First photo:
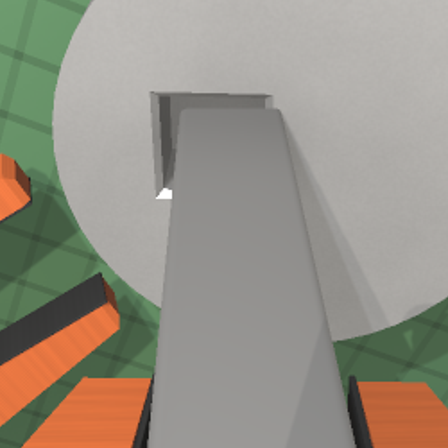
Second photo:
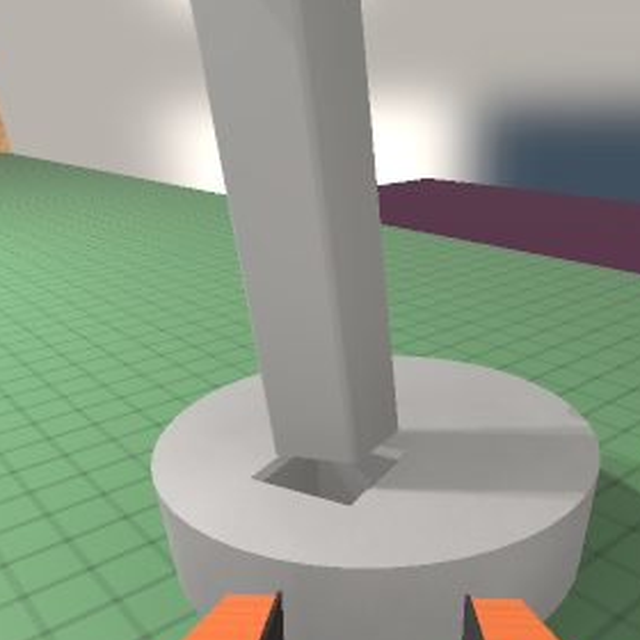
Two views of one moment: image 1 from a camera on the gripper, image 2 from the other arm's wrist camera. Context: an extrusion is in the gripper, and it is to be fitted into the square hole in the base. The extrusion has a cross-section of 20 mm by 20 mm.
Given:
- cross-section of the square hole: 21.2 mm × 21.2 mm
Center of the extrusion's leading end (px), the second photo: [338, 441]

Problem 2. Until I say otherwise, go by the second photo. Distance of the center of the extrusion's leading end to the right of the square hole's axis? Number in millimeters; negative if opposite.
2.0
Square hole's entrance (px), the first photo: [212, 148]

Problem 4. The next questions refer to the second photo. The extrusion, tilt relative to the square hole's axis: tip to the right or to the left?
Right

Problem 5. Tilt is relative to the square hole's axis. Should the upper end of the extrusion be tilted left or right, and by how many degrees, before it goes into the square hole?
Right, 4 degrees
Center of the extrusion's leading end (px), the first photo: [231, 157]
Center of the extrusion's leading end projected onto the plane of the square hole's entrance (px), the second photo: [339, 456]
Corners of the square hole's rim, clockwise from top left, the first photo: [157, 99], [265, 101], [263, 195], [162, 192]

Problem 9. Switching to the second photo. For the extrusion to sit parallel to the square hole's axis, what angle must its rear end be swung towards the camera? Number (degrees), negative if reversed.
7
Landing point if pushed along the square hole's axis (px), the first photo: [231, 148]
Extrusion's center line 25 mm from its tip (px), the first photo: [233, 207]

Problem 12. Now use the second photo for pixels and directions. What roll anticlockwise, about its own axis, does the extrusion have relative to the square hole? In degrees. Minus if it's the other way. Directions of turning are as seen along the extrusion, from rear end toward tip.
0
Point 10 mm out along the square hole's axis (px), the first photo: [209, 172]
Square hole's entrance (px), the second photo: [330, 464]

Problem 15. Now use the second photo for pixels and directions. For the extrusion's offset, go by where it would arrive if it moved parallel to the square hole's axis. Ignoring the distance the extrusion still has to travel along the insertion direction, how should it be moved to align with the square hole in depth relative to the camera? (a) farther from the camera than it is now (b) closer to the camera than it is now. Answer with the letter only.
b

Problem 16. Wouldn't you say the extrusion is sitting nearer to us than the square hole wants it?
No
